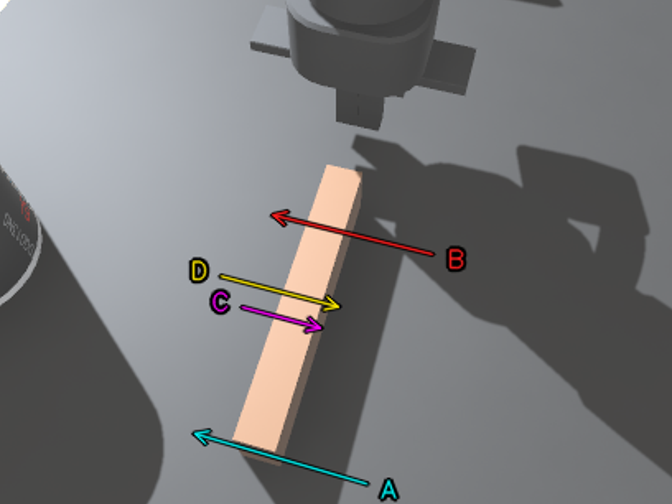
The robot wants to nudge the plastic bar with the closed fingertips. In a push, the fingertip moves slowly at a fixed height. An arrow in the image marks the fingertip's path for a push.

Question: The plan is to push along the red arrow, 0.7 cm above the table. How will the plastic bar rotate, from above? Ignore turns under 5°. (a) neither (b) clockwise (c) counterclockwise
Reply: c
